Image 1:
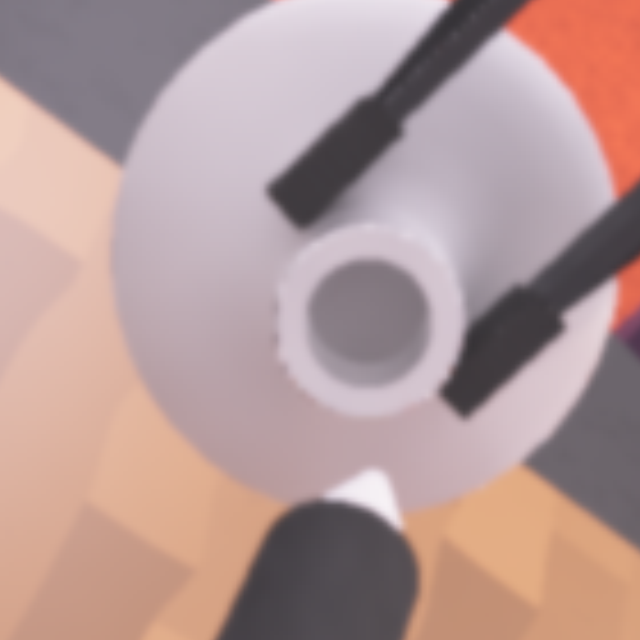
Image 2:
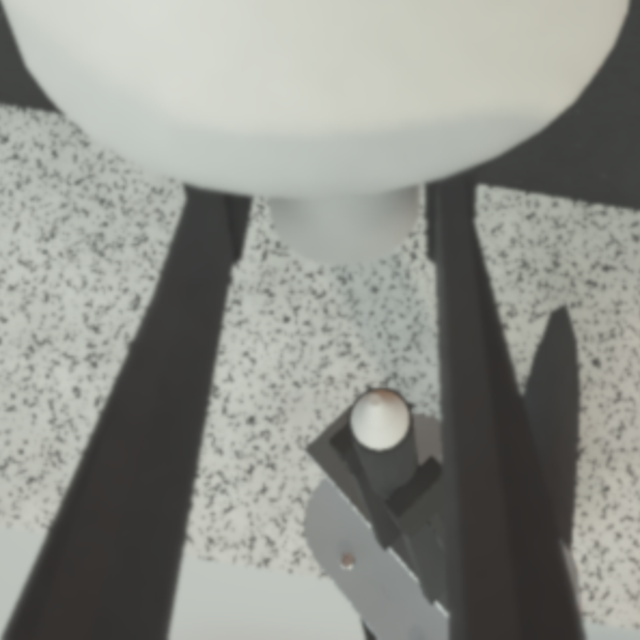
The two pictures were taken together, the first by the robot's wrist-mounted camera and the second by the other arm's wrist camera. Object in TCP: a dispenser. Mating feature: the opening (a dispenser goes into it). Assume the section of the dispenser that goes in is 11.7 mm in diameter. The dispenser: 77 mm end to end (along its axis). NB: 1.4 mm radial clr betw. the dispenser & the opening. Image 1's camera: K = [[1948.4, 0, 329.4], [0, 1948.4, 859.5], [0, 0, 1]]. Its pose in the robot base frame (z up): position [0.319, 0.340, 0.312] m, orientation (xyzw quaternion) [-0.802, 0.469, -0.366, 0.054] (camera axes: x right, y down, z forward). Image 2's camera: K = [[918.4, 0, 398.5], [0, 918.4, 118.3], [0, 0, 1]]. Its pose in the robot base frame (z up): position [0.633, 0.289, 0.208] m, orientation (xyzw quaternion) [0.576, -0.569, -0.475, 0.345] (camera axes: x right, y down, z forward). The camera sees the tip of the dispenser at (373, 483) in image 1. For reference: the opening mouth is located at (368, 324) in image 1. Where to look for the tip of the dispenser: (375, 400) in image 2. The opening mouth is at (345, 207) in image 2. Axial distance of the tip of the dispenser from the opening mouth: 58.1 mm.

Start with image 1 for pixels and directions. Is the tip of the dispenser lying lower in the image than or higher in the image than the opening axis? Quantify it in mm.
lower, 3.4 mm
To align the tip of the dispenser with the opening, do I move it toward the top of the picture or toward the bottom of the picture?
up
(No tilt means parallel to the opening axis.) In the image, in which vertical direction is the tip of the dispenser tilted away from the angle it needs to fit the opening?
Up
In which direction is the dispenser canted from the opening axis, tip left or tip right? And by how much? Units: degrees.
right, 11 degrees
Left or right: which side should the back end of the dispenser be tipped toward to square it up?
Right
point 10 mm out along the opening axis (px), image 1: (369, 340)
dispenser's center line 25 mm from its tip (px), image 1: (317, 627)
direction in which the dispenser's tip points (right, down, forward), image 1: [0.19, -0.59, 0.78]
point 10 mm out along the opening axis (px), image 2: (349, 251)
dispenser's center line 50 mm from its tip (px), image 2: (388, 453)
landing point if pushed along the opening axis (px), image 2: (362, 194)
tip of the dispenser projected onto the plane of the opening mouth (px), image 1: (365, 354)
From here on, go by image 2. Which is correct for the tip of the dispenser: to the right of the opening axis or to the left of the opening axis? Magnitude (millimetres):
right, 2.6 mm
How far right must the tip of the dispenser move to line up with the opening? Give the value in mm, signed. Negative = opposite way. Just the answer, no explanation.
-2.6
